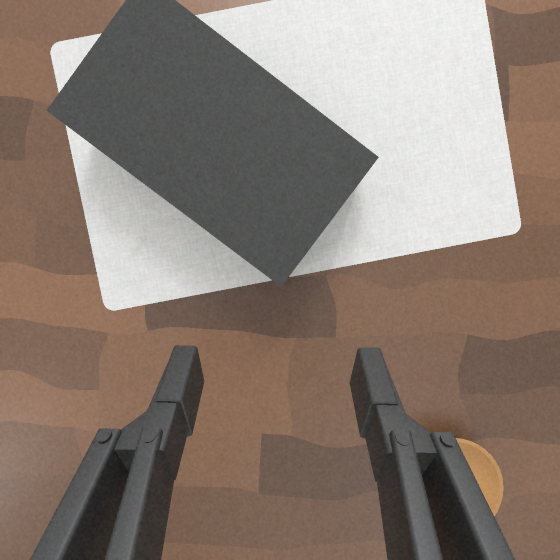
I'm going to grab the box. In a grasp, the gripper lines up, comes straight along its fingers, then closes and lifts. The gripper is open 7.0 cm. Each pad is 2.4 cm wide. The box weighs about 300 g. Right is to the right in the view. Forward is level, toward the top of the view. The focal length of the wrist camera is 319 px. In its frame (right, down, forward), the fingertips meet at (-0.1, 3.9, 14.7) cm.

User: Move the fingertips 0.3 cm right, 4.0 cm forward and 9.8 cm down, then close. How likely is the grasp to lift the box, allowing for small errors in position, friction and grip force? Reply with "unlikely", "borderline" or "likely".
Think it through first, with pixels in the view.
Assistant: Open fingertips: (235, 273) and (326, 275)
Their height above the table: 3.2 cm
Way in: clear.
The fingers overlap it by 2.3 cm from their tips.
They meet a corner or a slope.
That's too steep for friction to hold.
Answer: unlikely
